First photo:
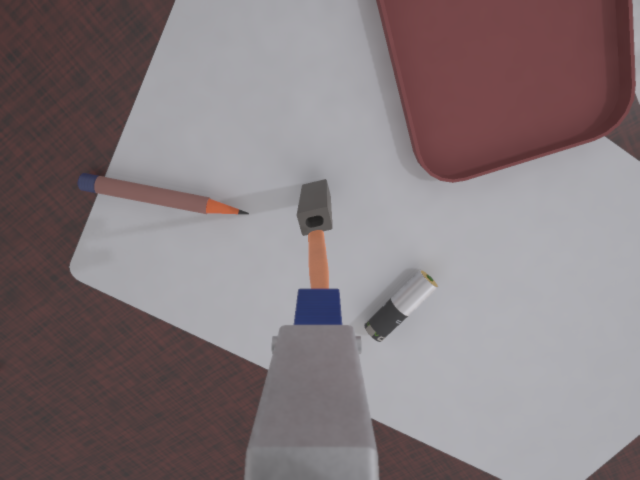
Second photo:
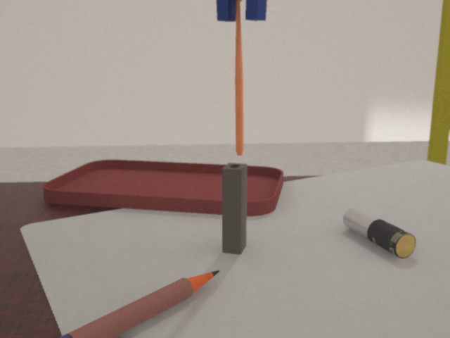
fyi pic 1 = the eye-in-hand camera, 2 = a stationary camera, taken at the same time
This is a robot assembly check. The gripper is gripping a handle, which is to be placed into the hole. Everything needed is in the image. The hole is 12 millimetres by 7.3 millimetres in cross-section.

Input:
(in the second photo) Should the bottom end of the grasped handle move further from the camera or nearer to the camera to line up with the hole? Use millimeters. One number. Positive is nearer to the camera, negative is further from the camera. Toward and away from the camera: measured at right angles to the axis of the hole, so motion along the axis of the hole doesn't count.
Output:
-1
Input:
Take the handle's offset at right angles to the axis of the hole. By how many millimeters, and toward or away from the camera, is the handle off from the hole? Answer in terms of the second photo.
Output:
1 mm toward the camera.
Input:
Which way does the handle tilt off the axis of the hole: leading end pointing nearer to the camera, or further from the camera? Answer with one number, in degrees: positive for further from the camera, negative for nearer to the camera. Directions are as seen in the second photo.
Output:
-3
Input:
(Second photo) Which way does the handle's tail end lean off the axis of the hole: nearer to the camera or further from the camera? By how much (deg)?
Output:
Further, 3 degrees
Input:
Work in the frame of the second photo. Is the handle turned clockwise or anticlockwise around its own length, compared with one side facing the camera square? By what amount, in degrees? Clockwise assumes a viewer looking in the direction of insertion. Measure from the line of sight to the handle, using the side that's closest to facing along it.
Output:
Can't tell exactly from this view: probably between 30 degrees clockwise and 8 degrees anticlockwise. I'd look again from closer, or from another side.
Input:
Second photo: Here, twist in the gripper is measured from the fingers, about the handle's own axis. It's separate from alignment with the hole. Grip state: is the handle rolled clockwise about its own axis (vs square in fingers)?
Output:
No
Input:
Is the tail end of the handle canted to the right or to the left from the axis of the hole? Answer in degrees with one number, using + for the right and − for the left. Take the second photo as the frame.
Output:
-1
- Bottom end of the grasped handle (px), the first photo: (315, 232)
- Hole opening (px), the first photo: (314, 221)
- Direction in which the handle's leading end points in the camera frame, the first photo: [-0.03, -0.35, 0.94]
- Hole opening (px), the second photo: (234, 166)
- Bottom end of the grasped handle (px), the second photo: (239, 155)
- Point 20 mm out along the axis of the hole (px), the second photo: (234, 141)
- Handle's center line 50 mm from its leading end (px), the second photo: (239, 90)
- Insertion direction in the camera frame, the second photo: [0.00, 0.97, 0.23]
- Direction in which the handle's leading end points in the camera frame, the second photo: [0.01, 0.98, 0.18]
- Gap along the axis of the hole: 9 mm
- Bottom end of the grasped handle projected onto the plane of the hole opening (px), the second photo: (239, 166)
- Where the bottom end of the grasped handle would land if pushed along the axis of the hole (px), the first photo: (316, 227)
